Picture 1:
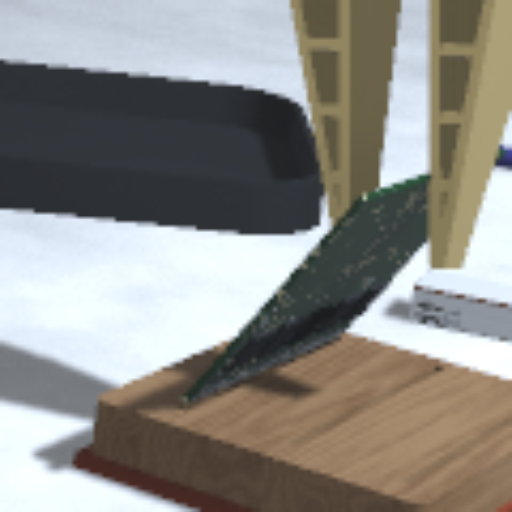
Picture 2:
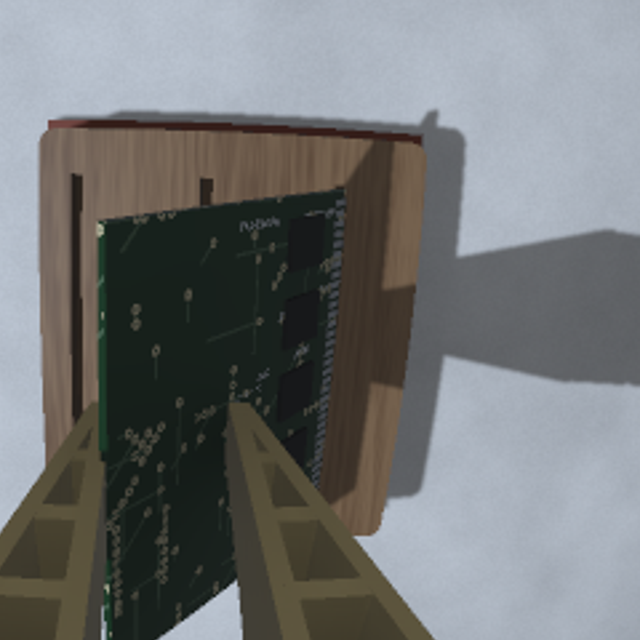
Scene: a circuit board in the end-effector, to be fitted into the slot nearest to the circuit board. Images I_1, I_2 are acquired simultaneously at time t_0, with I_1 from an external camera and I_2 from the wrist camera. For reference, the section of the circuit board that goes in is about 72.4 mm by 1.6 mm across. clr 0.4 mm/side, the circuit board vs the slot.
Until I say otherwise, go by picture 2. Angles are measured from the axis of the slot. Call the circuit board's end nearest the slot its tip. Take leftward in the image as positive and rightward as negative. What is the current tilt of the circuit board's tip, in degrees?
-32°
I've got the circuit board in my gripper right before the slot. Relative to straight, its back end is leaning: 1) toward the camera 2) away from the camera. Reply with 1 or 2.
1
